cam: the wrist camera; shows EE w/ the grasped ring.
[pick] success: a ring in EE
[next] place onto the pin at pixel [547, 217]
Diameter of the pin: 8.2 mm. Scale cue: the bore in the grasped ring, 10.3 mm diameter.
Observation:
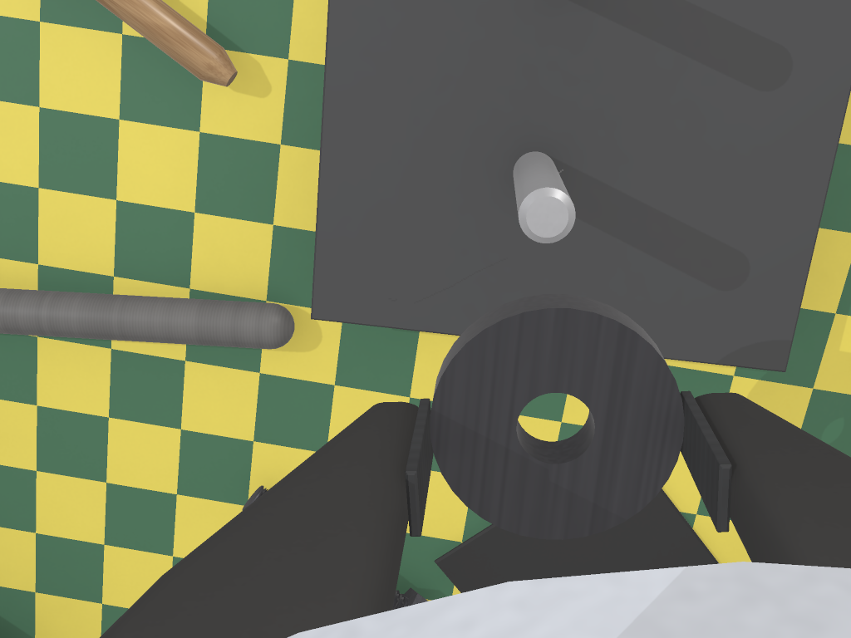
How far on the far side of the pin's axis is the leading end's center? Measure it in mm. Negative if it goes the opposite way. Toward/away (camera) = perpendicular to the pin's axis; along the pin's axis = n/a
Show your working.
Leading end at [552, 407], pin at [547, 217]
Gap along the axis ≈ 10.6 mm
Pushed straight on, it lands at [548, 380]
Its miss has a component of 160.2 px farther from the camera
Scale that way ≈ 6.49 px/mm
Offset = 160.2 / 6.49 = 24.7 mm
Final answer: 24.7
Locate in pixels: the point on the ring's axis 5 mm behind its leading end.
[554, 422]
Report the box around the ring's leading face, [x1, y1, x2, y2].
[433, 293, 673, 513]
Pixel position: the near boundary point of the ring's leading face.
[529, 295]
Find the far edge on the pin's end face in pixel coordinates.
[551, 237]
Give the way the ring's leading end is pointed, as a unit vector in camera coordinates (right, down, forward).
[0.07, -0.30, 0.95]
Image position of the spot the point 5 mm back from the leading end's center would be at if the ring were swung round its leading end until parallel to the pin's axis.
[554, 422]
